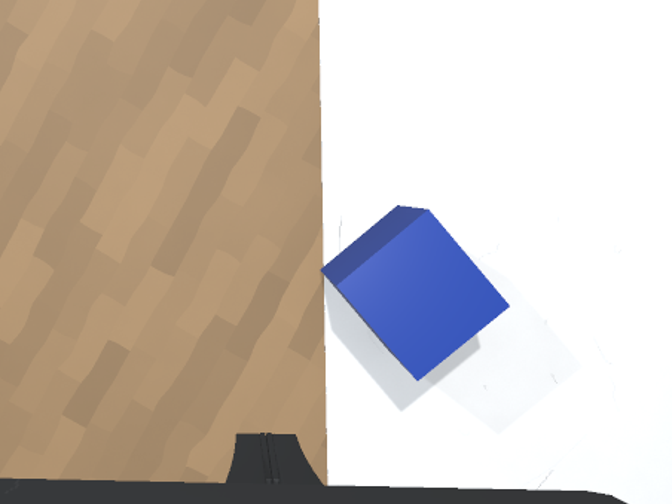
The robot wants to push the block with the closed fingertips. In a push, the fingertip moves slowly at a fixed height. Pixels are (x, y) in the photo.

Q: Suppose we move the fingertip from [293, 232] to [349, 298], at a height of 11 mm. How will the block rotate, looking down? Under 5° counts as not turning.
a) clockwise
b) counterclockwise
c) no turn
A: b
